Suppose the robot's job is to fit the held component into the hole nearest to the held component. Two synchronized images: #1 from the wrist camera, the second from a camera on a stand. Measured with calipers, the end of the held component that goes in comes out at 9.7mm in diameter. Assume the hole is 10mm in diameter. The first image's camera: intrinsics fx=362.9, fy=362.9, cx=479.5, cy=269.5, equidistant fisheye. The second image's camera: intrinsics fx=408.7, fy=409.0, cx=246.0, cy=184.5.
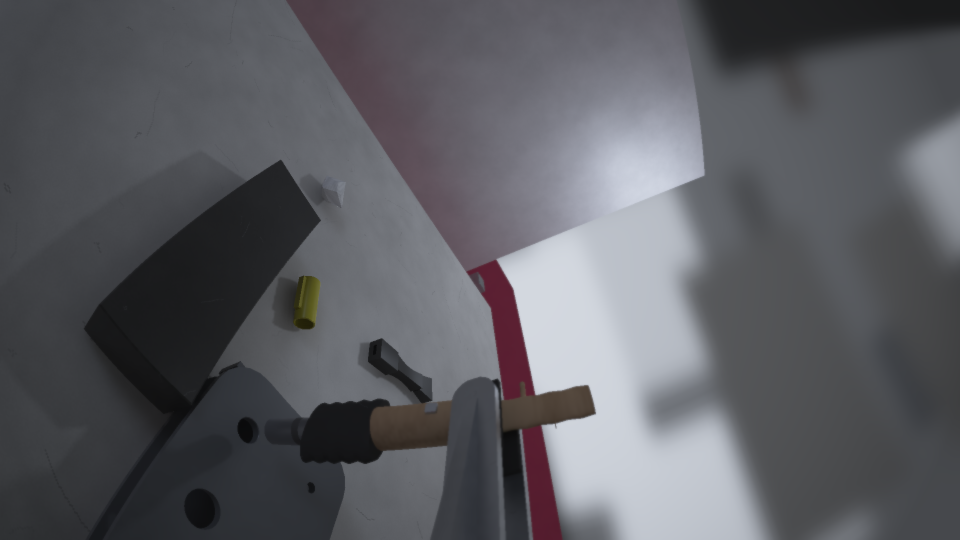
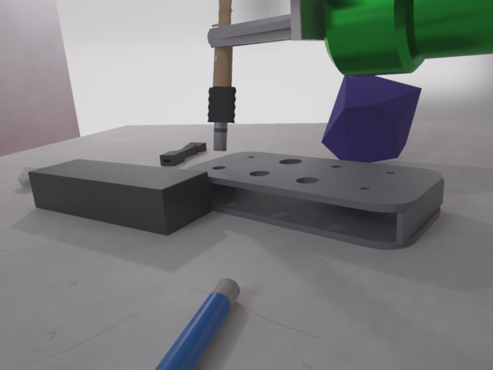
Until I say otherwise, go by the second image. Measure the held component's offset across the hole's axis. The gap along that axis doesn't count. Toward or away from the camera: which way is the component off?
Away from the camera
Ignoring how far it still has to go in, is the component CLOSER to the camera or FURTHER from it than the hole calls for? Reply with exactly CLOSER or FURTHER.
FURTHER
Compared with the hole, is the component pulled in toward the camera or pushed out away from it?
Pushed out
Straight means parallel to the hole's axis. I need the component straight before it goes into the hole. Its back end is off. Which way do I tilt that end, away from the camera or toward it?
Toward the camera.
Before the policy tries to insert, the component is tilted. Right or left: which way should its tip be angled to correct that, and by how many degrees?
Right, 7 degrees
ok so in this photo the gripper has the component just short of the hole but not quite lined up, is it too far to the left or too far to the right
too far to the right
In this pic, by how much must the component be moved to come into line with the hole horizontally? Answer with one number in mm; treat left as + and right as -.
+1.6 mm
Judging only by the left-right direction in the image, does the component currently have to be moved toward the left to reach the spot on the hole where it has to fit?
Yes
